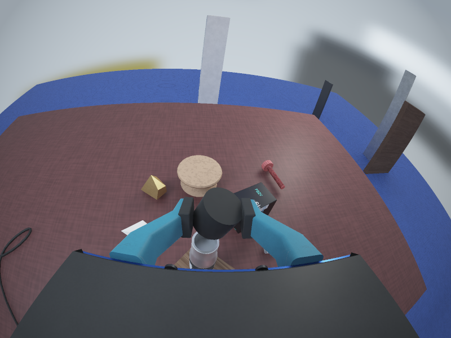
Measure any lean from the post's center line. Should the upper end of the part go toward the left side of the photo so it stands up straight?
Yes
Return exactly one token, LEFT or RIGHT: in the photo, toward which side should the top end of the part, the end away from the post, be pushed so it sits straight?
LEFT
